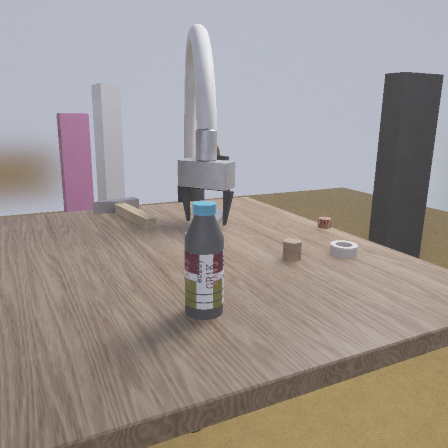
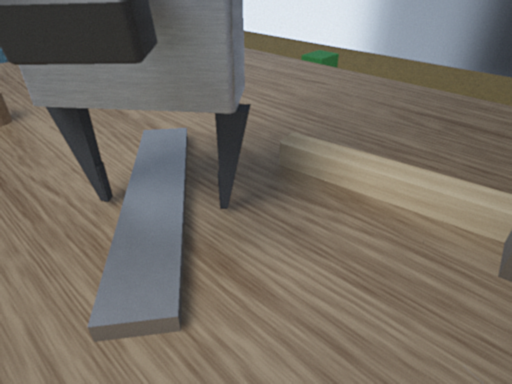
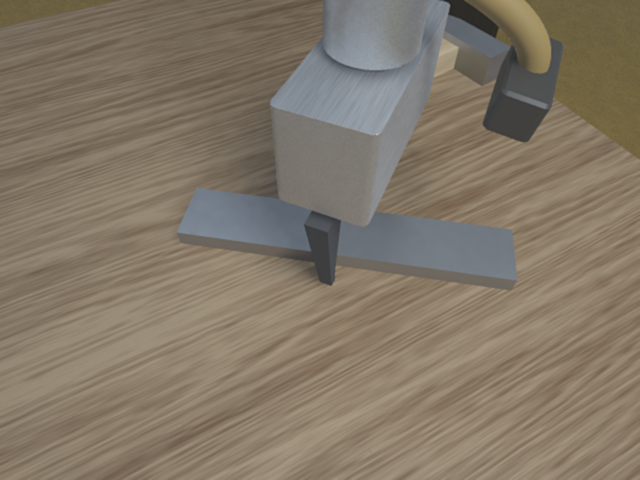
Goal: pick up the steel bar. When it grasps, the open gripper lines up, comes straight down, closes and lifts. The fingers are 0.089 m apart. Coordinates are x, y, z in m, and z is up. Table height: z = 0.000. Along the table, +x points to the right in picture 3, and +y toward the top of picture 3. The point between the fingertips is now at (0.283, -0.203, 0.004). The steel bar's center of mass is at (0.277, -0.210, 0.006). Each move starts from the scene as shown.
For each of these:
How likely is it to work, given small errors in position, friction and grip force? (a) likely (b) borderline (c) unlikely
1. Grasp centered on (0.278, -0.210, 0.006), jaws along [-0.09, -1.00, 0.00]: a
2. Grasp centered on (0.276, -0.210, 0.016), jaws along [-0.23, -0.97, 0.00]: c
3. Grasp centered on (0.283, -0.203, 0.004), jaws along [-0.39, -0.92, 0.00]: b
